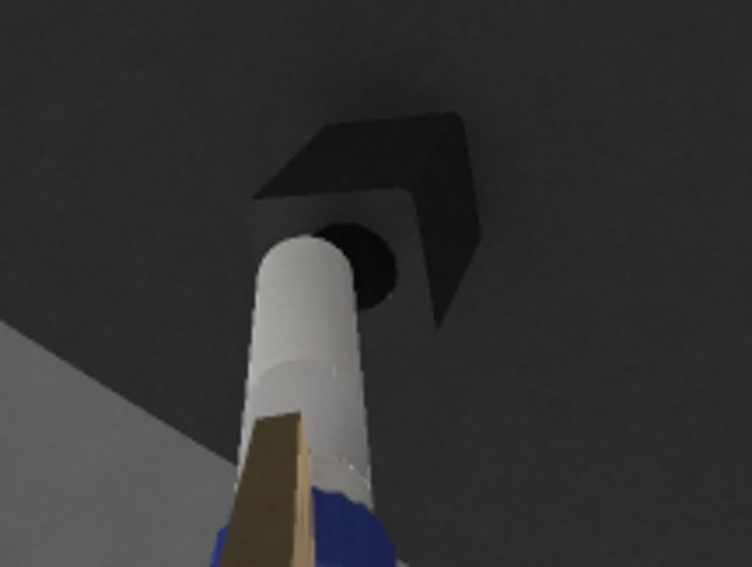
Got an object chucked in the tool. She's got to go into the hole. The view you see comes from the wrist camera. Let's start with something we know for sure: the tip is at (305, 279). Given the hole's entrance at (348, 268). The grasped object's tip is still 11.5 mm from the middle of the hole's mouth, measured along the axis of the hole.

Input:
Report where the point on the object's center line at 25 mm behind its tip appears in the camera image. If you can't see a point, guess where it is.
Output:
(304, 335)

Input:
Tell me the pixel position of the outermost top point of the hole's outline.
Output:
(349, 224)

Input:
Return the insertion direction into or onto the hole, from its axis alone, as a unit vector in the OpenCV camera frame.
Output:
[0.31, -0.35, 0.89]

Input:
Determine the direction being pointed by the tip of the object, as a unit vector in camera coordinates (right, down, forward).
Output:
[0.00, -0.32, 0.95]

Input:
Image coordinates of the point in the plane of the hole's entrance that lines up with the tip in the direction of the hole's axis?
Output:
(323, 255)

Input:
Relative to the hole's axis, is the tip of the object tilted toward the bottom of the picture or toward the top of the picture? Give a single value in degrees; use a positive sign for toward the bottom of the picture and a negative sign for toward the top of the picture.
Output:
3

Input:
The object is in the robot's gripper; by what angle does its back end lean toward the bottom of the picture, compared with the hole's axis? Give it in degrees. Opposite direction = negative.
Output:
-3

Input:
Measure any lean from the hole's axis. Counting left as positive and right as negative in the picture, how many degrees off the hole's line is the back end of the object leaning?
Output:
-18°

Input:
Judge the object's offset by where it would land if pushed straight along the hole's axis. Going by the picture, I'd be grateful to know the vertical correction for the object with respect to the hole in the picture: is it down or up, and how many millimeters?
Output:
Down, 2.2 mm

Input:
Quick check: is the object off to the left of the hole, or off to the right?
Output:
It's off to the left.
